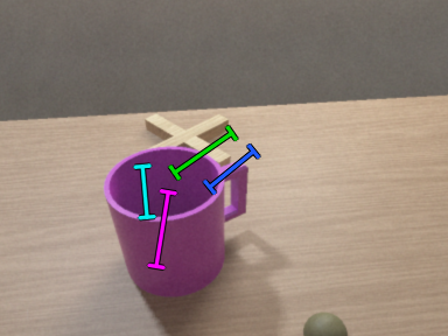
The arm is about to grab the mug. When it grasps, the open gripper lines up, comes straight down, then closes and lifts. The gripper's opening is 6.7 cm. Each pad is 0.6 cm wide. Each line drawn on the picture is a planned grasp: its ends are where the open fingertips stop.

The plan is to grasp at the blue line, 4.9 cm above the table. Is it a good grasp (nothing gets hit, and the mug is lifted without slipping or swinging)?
No.
